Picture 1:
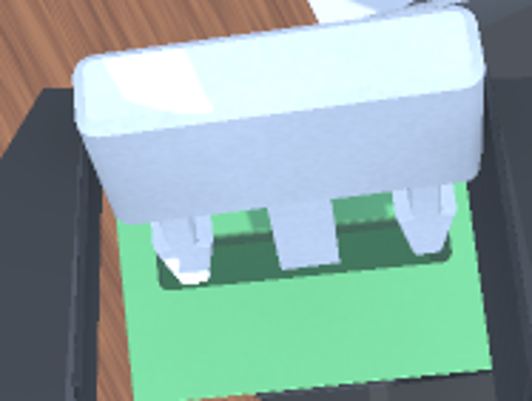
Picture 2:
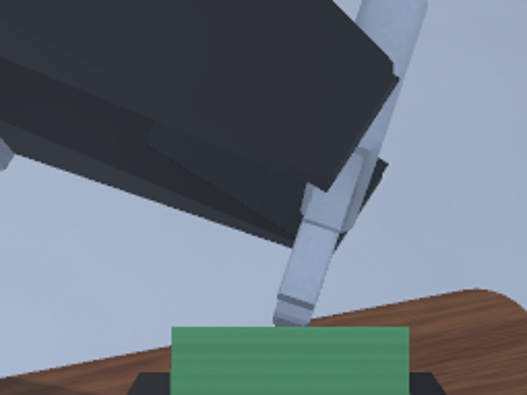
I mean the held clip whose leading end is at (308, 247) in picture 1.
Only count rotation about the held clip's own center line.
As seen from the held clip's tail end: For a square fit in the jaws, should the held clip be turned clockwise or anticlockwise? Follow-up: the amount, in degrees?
clockwise, 4.0°

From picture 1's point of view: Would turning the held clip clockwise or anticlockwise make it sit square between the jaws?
clockwise

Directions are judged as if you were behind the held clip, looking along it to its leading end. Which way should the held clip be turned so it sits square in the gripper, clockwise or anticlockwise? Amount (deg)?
clockwise, 4.0°
